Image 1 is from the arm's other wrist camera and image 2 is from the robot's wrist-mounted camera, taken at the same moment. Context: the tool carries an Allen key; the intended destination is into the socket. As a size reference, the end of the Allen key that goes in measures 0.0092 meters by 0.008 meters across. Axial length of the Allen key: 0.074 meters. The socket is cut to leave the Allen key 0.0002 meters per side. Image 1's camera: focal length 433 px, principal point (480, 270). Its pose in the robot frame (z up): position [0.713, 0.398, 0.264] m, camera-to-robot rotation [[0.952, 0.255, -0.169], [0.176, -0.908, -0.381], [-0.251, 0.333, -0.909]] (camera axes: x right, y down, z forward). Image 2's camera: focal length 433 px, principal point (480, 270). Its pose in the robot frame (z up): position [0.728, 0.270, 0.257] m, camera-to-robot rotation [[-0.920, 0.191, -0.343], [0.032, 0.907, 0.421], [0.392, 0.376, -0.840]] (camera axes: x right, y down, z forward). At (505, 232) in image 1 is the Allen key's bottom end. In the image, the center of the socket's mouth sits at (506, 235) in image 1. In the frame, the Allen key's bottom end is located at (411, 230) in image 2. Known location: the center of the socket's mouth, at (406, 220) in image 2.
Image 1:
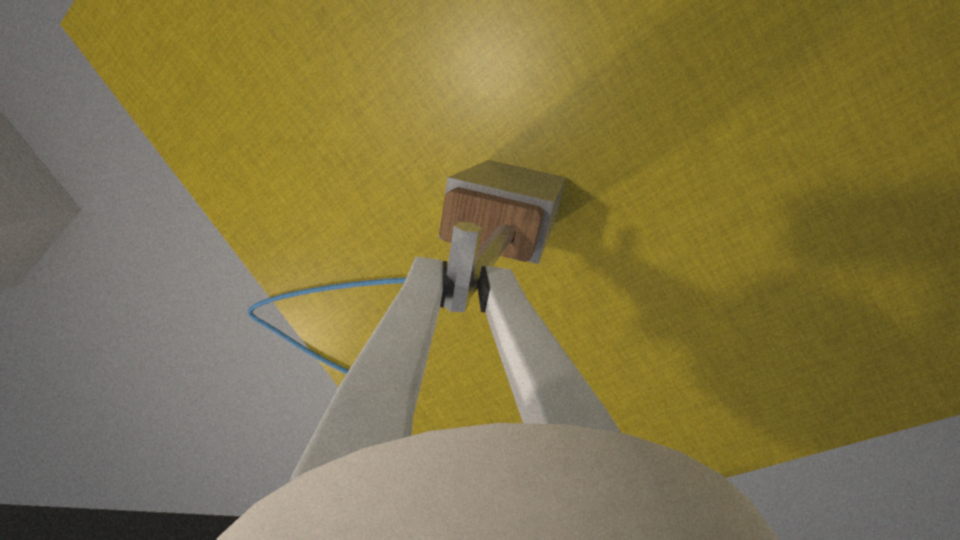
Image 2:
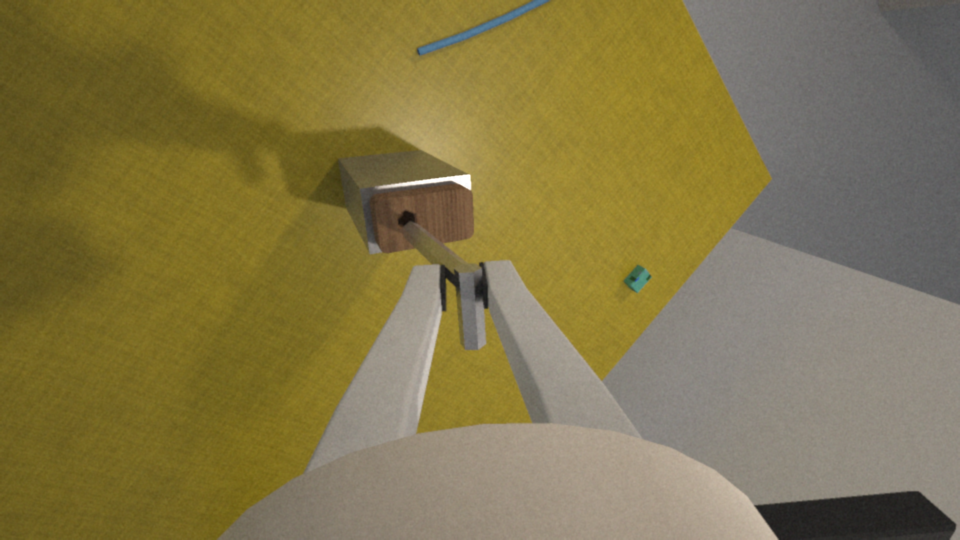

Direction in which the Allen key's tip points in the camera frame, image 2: [-0.41, -0.32, 0.85]
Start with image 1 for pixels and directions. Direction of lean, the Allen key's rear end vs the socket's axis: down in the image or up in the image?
Down
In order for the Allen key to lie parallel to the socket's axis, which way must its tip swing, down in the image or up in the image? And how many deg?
Down, 3°
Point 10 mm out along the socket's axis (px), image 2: (412, 226)
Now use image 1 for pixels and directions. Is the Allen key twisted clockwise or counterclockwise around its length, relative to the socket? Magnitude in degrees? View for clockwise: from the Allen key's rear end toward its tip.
0°
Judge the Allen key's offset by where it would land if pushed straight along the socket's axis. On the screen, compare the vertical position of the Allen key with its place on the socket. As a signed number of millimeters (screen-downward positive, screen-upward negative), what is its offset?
-3 mm
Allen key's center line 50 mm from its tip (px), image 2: (448, 263)
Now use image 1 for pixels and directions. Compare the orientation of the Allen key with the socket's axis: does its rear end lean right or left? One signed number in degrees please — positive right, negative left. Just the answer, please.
-2
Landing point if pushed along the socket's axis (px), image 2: (407, 226)
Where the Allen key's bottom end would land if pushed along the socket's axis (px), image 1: (507, 229)
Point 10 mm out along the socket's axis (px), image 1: (502, 240)
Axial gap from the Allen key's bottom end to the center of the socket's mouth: 6 mm
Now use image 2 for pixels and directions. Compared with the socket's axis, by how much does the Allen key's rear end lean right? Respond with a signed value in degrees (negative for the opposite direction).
+1
